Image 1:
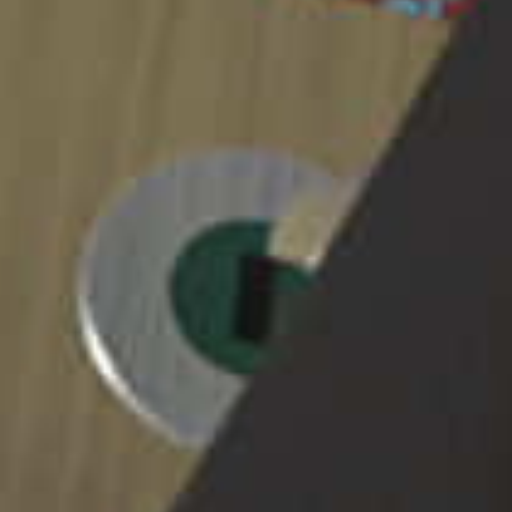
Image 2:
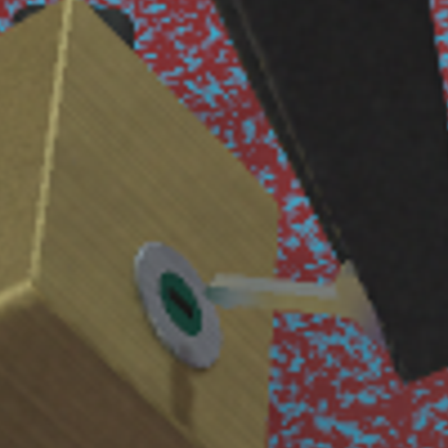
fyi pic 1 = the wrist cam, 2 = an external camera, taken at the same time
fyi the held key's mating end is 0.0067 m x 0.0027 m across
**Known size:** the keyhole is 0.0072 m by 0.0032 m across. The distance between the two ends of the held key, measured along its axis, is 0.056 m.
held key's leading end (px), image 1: (285, 253)
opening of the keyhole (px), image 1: (257, 299)
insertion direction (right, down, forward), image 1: [-0.41, 0.57, 0.71]
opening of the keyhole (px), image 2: (180, 303)
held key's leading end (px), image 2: (209, 290)
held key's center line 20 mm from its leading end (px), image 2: (296, 299)
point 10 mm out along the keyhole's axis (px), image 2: (225, 281)
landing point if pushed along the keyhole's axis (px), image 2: (181, 304)
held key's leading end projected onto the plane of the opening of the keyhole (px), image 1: (259, 297)

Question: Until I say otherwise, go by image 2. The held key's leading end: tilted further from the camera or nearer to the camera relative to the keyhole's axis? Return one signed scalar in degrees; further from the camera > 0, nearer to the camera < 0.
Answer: 19

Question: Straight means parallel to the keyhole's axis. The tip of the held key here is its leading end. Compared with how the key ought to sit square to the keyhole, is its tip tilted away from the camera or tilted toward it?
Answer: Away from the camera

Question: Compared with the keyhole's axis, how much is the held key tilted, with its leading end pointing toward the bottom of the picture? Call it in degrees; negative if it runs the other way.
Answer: -24

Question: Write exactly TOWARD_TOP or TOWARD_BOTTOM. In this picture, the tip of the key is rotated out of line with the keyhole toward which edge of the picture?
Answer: TOWARD_TOP
